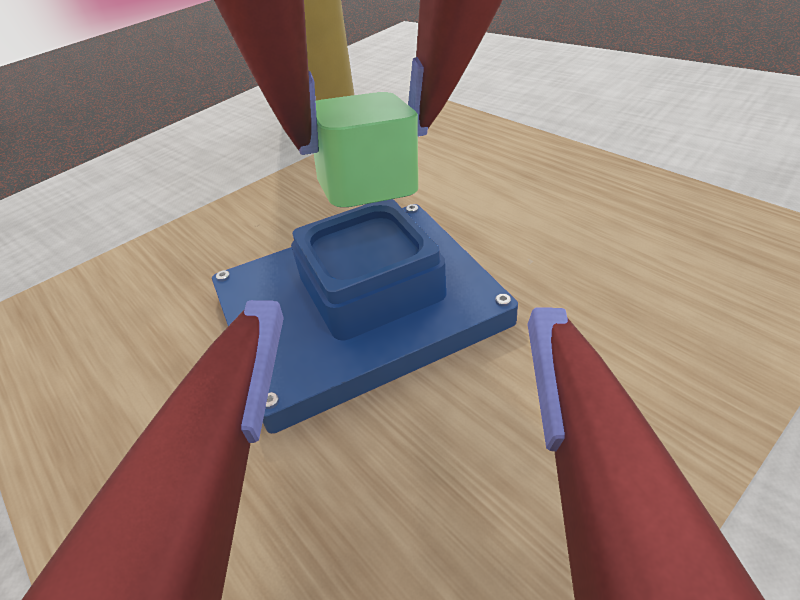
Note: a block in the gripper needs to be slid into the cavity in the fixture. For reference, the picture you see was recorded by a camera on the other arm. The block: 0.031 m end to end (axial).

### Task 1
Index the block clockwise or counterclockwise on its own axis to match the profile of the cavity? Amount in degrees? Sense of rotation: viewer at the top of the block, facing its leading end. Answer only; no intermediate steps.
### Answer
counterclockwise, 6.9°

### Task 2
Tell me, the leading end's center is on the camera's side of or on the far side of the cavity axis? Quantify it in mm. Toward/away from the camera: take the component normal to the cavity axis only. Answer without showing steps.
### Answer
far side, 11.2 mm

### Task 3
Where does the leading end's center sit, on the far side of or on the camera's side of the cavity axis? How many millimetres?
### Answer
far side, 11.2 mm

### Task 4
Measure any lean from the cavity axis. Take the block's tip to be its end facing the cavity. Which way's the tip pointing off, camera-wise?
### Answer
Toward the camera.

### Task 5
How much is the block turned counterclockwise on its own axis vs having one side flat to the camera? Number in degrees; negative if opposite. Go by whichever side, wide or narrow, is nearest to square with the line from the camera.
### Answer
14.1

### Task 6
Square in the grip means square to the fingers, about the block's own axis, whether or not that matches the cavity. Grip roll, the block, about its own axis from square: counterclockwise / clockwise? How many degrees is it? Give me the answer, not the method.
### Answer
0.0°

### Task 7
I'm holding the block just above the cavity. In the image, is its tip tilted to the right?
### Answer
No

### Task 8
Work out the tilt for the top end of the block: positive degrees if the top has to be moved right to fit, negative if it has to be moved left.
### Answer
-3.8°
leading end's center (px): [366, 183]
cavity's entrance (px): [362, 239]
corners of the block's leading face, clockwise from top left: [315, 174], [393, 161], [421, 193], [334, 210]
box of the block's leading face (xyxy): [315, 161, 421, 210]
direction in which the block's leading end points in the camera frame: [0.04, 0.79, 0.61]
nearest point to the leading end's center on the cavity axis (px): [355, 199]
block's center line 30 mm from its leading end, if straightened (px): [355, 113]
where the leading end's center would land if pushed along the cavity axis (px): [372, 222]
